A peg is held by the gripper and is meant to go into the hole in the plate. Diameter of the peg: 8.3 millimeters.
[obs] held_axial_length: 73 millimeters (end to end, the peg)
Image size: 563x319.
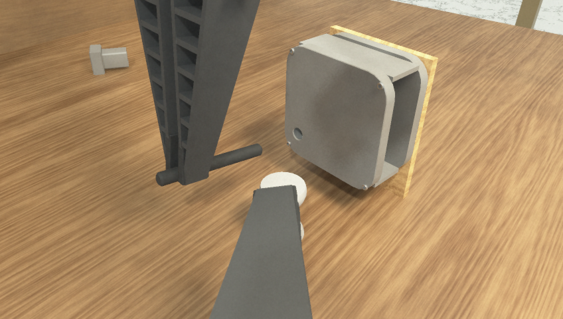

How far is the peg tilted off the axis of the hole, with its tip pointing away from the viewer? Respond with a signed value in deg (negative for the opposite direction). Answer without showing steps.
3

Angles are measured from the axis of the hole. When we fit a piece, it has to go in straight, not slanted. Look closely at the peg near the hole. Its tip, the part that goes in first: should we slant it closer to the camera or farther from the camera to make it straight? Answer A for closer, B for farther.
A

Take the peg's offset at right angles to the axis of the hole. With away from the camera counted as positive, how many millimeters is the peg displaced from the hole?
2 mm

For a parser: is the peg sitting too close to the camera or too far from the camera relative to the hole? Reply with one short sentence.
It is too far from the camera.

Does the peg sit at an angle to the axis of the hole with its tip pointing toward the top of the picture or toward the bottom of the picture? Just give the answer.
Down

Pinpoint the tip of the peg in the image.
[259, 149]

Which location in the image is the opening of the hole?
[297, 133]

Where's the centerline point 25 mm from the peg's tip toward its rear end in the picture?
[228, 158]

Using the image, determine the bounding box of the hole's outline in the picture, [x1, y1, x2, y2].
[293, 128, 301, 139]

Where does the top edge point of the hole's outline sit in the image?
[294, 128]

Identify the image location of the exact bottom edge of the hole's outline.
[300, 139]

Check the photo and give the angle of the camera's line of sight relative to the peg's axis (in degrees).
54 degrees

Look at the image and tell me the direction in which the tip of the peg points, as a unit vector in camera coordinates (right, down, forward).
[0.74, -0.25, 0.63]

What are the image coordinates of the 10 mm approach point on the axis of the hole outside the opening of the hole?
[287, 138]

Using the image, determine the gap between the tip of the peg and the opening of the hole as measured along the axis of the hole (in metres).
0.033 m

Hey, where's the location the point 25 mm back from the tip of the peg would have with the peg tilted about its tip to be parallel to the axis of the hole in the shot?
[229, 163]

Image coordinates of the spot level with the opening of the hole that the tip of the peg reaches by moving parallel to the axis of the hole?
[294, 132]

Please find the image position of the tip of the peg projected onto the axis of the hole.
[262, 150]
